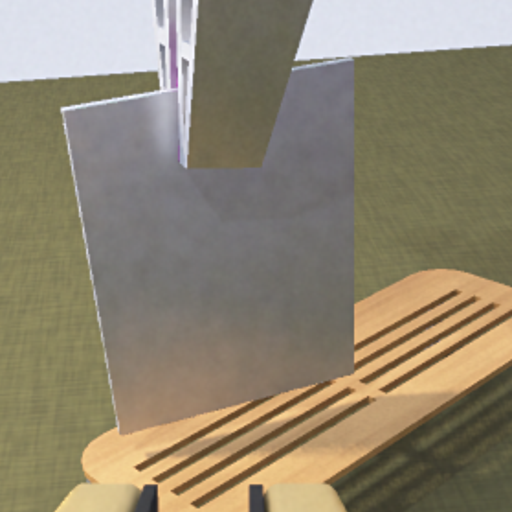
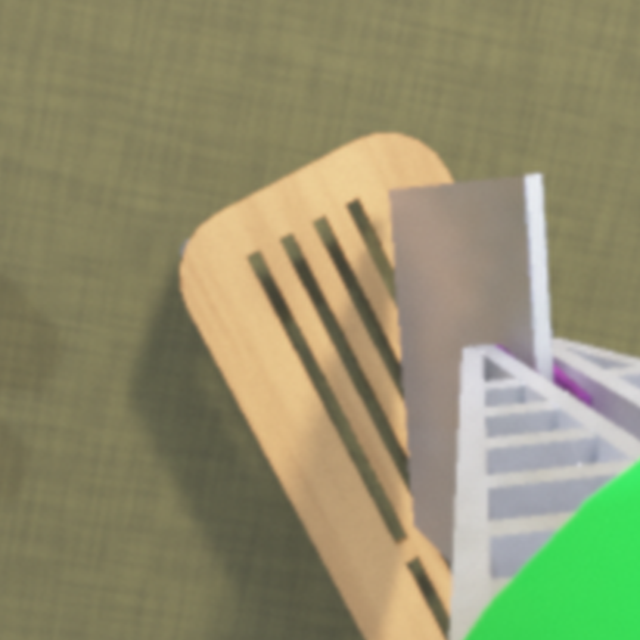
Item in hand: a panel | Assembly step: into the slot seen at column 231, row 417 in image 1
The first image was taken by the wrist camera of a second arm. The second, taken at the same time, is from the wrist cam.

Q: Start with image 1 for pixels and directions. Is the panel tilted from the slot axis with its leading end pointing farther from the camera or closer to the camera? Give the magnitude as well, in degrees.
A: 1° closer
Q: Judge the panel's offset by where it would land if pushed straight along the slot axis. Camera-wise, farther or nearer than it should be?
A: Nearer
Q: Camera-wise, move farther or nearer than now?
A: Farther
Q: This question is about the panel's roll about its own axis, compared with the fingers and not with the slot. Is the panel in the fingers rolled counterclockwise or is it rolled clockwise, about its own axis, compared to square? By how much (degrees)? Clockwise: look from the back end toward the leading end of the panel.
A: 0°
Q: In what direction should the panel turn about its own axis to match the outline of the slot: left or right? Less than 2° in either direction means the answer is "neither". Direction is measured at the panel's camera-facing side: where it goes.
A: right
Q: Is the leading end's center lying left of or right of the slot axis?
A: right
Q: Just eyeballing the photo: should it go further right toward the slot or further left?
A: It should go further left.
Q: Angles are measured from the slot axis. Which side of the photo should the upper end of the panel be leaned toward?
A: The right.
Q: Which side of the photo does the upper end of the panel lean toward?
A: The left.
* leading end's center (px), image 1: [239, 402]
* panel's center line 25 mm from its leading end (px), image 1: [231, 303]
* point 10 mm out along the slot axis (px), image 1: [229, 381]
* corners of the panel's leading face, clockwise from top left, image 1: [120, 431], [348, 371], [352, 375], [122, 436]
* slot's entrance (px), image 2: [425, 349]
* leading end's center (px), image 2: [406, 360]
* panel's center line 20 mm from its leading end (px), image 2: [436, 374]
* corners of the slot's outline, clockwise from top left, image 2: [344, 204], [358, 196], [503, 488], [490, 495]
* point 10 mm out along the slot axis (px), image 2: [438, 357]
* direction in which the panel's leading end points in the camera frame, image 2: [-0.13, -0.13, 0.98]
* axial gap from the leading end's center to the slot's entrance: 7 mm
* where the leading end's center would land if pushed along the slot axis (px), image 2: [398, 354]
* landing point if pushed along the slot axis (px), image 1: [240, 426]
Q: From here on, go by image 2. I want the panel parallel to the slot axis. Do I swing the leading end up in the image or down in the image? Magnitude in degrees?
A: 1° up
